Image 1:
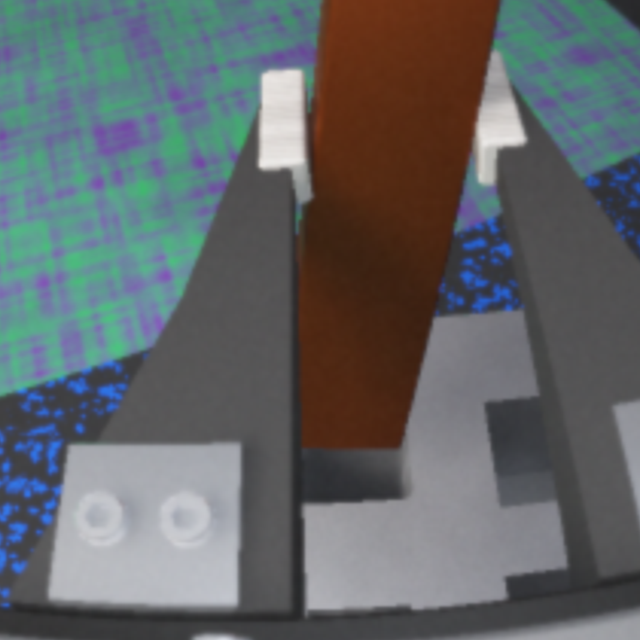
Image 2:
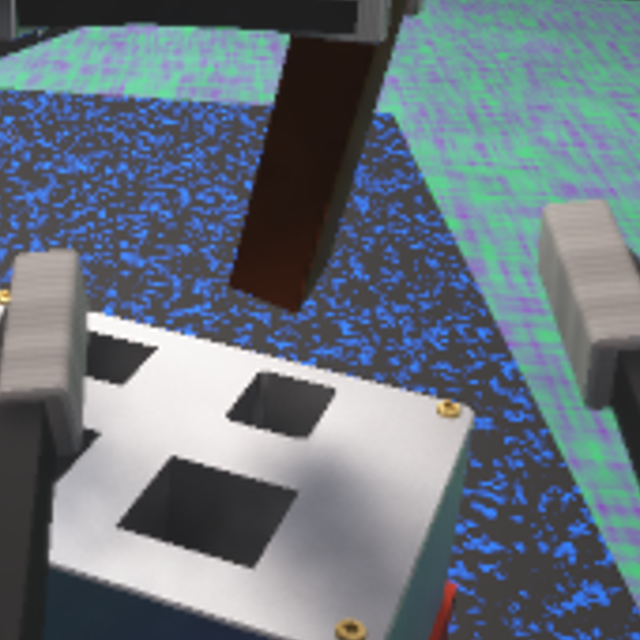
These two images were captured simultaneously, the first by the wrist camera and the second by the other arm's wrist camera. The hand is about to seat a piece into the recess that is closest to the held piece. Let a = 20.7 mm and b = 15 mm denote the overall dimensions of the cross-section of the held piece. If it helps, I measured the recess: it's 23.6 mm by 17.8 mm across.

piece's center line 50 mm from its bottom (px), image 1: (378, 191)
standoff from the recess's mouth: 28 mm
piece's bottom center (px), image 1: (340, 418)
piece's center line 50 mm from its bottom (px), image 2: (339, 56)
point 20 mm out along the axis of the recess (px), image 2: (291, 317)
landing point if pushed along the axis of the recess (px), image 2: (266, 395)
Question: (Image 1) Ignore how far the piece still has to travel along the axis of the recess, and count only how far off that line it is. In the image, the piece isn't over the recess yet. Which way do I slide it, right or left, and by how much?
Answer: Right, 2 mm
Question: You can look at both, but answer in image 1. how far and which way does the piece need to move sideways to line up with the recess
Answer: 2 mm right
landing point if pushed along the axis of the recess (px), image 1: (345, 482)
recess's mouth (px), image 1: (353, 464)
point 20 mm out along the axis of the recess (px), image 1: (350, 418)
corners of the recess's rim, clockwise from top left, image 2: (260, 368), (339, 388), (306, 441), (222, 419)
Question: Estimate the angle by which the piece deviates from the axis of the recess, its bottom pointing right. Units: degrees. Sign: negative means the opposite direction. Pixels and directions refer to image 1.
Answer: -9
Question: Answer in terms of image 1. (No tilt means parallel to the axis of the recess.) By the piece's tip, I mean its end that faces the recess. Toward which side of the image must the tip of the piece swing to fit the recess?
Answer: Right
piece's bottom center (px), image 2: (279, 274)
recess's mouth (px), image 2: (282, 403)
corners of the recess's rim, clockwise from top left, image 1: (296, 430), (406, 424), (413, 498), (296, 505)
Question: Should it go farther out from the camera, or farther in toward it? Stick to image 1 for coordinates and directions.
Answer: Farther out from the camera, 4 mm.
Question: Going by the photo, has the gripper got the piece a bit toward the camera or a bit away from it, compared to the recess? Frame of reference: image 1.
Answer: A bit toward the camera, 4 mm.
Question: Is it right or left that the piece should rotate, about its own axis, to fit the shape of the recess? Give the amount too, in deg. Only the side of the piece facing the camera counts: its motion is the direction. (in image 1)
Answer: 0°
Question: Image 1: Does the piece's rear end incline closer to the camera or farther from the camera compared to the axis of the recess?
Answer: farther
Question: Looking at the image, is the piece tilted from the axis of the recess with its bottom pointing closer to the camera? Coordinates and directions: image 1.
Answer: yes
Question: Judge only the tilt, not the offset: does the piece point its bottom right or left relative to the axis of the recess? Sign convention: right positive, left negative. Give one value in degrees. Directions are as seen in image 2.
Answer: -8
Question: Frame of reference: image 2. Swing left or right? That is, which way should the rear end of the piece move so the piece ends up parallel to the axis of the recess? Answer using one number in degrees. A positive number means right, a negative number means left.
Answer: -8
